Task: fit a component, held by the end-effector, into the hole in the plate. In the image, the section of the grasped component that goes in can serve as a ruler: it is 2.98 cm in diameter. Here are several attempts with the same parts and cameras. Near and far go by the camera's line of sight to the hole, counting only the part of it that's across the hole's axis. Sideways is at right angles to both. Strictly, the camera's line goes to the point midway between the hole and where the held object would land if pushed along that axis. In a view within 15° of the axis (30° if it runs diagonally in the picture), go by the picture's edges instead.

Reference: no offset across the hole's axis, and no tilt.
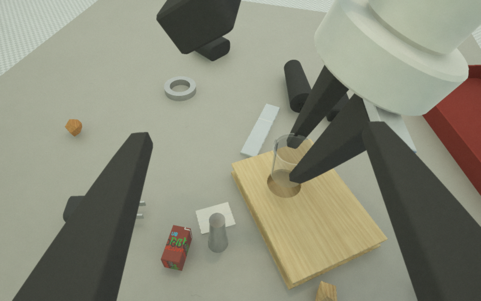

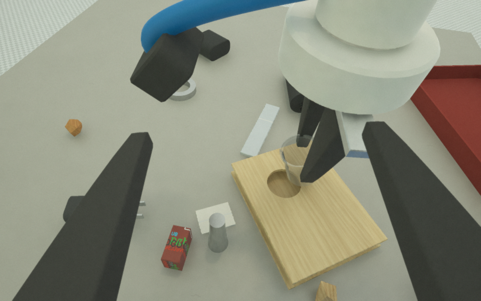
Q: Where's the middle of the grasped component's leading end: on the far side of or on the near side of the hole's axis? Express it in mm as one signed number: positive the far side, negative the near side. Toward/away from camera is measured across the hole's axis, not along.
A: 10
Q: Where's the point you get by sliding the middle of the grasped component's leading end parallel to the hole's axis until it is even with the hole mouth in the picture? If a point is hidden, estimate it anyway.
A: (300, 179)

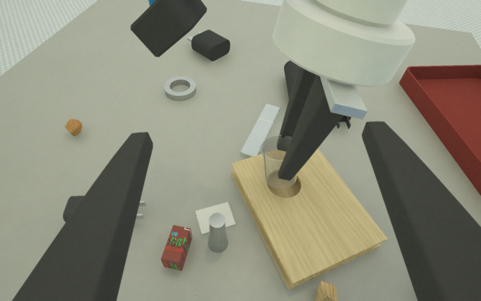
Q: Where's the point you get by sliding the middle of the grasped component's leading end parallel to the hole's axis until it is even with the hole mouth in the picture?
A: (278, 182)

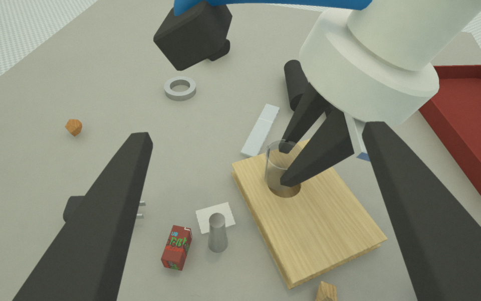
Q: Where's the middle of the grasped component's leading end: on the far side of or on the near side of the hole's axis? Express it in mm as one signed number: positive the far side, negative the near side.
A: 4
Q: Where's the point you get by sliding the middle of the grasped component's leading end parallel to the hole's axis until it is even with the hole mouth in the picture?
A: (278, 178)

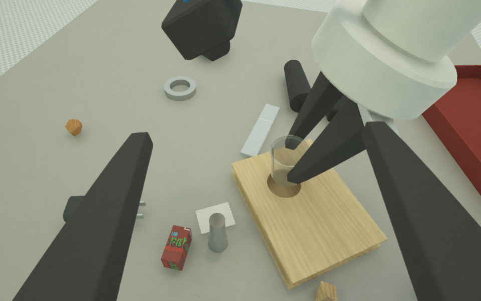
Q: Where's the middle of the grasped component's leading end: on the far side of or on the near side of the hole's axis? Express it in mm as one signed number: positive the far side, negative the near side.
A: 6
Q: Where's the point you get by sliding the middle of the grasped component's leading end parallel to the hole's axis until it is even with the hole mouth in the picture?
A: (285, 178)

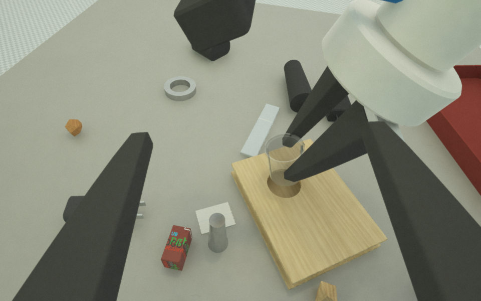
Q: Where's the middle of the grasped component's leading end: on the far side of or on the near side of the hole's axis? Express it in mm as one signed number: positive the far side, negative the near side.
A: 4
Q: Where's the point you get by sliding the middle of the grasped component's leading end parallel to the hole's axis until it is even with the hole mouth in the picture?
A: (284, 179)

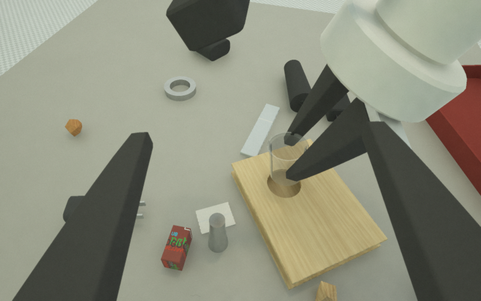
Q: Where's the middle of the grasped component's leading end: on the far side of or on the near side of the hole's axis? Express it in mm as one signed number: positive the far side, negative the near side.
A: 2
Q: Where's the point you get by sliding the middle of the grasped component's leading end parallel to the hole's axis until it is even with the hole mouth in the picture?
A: (283, 180)

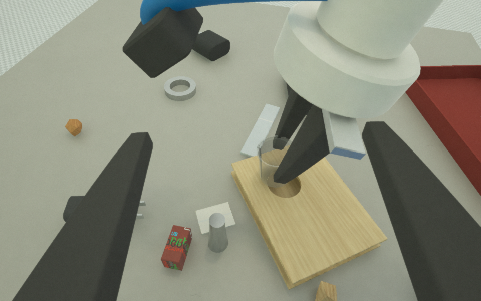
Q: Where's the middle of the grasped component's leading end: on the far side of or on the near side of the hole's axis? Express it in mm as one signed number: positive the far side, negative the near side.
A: 4
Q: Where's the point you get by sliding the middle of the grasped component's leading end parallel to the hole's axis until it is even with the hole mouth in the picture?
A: (274, 176)
